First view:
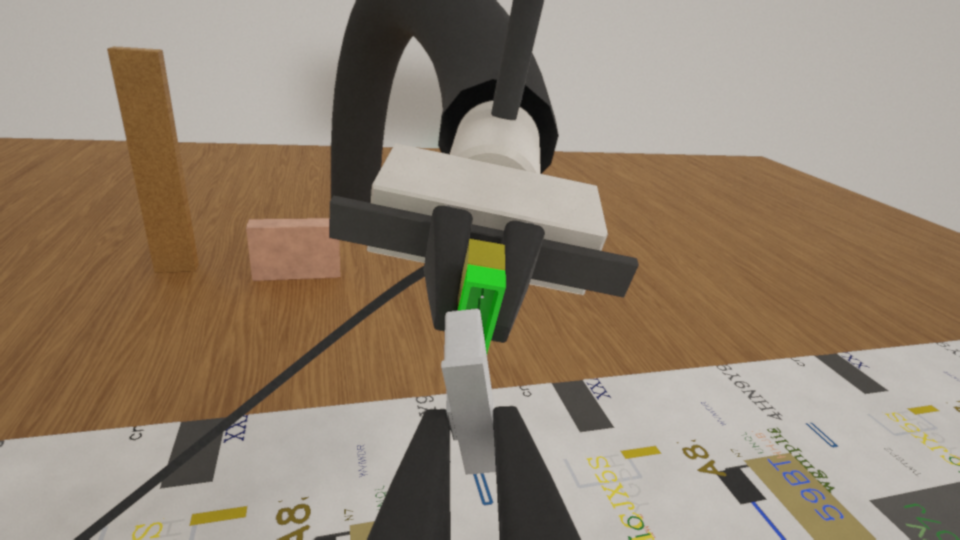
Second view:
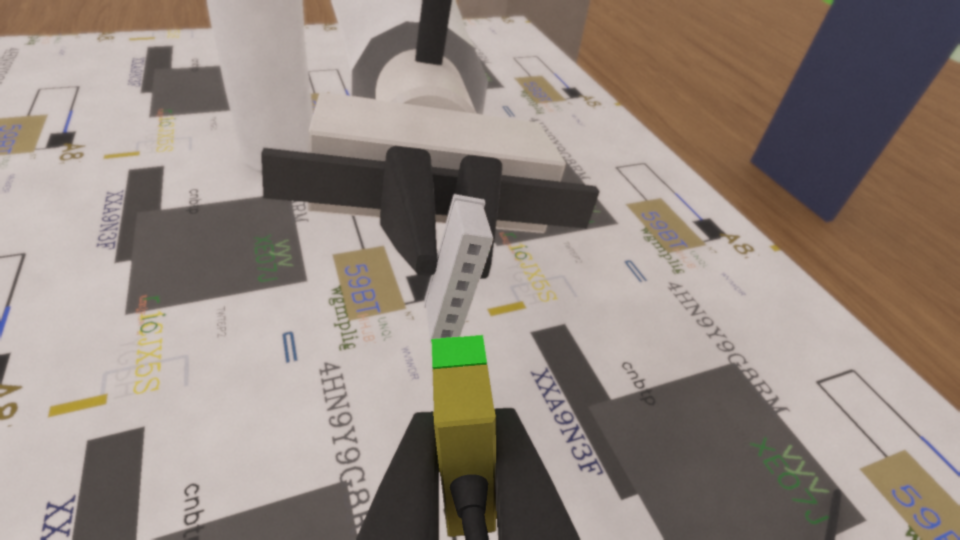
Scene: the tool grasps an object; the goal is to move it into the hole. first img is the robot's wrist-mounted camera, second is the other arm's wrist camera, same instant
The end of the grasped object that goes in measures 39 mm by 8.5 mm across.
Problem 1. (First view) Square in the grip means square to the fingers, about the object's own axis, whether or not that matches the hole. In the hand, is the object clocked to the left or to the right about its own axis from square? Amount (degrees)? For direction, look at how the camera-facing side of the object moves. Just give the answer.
Left, 5°

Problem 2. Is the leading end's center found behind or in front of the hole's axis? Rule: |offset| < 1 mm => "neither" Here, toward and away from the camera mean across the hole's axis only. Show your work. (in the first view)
The first view: leading end at [471, 364], hole at [473, 335]
The second view: leading end at [459, 294], hole at [461, 398]
Let g be the gap along the axis, d the offset away from the first view's camera, and s the offset to the right in the first view
s ≈ 0.0 mm
In the first view it looks 7.8 mm out along the axis: 0.68 g + 0.73 d = 7.8
In the second view it looks 28.0 mm out along the axis: 0.76 g - 0.64 d + 0.1 s = 28.0
Solving: g = 25.7 mm, d = -13.2 mm
=> In front

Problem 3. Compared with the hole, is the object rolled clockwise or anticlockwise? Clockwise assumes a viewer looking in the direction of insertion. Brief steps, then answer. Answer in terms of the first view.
Across its leading end, its midline runs from [456, 366] to [487, 363]
Matched to the hole, that would run from [456, 363] to [487, 366]
So it's rolled about 17° anticlockwise
=> Anticlockwise

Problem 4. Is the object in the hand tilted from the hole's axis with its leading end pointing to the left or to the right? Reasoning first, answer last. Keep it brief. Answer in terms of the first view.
Leading end at [471, 364]
10 mm back along its center line: [472, 393]
If it were straight, that would be at [470, 393]
The difference has a component of 2.1 px to the right
At about 3.96 px/mm, that's 2.1 / 3.96 = 0.5 mm
Its rear end leans asin(0.5 / 10) = 3° that way, so its leading end points to the left
=> Left
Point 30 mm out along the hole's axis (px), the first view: [469, 410]
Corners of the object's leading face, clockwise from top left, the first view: [445, 311], [479, 308], [494, 410], [465, 413]
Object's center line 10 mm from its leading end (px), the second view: [455, 273]
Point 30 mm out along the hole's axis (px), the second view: [454, 320]
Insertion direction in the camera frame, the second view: [0.10, 0.58, -0.81]
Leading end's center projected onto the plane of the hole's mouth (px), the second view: [466, 361]
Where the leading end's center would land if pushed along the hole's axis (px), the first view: [474, 303]

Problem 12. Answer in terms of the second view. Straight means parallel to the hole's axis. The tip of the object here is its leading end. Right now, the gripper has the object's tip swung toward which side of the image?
Right

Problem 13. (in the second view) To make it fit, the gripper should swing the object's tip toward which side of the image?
Left
